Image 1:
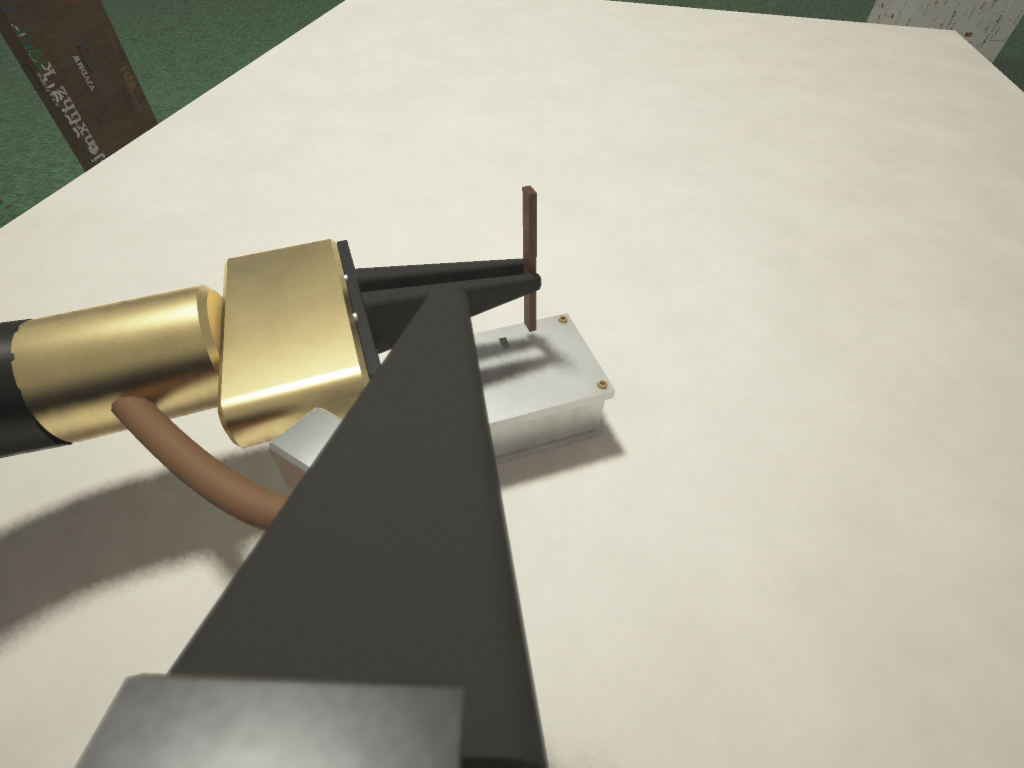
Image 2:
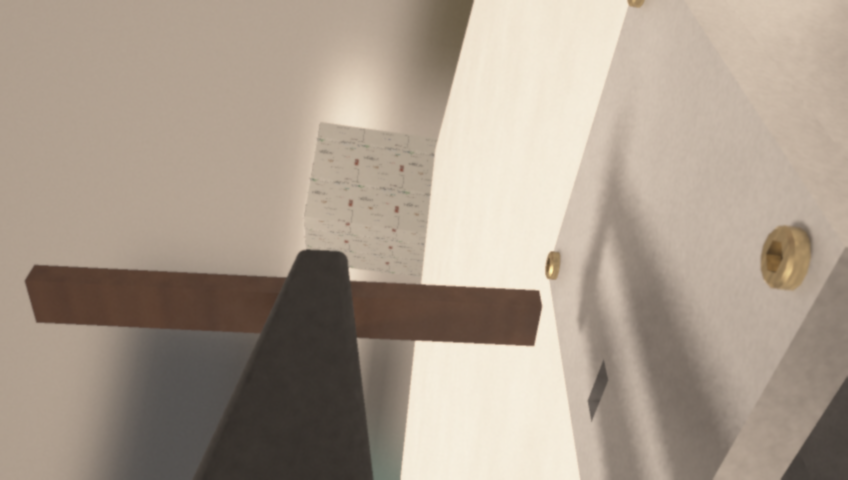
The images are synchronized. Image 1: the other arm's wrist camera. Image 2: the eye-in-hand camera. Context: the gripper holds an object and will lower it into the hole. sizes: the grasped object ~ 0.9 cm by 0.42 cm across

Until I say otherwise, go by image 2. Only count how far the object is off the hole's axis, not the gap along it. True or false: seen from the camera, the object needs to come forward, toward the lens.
True
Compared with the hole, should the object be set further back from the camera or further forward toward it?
Further forward
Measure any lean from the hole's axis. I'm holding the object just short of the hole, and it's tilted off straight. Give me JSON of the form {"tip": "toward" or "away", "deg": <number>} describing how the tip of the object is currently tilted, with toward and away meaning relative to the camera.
{"tip": "toward", "deg": 2}
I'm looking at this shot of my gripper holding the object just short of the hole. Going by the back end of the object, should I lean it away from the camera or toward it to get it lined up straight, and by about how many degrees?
Toward the camera, 2°
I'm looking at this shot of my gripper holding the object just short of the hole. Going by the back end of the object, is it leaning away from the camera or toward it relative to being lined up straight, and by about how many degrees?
Away from the camera, 2°
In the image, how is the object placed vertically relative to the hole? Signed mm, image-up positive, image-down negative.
+10.2 mm
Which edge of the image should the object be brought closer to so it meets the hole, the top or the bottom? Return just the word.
bottom
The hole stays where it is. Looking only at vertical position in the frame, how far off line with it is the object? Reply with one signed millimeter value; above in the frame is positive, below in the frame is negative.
+10.2 mm
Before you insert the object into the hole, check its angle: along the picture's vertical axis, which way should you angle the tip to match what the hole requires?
Down
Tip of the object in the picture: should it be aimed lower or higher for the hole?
lower
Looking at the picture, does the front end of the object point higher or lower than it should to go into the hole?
higher
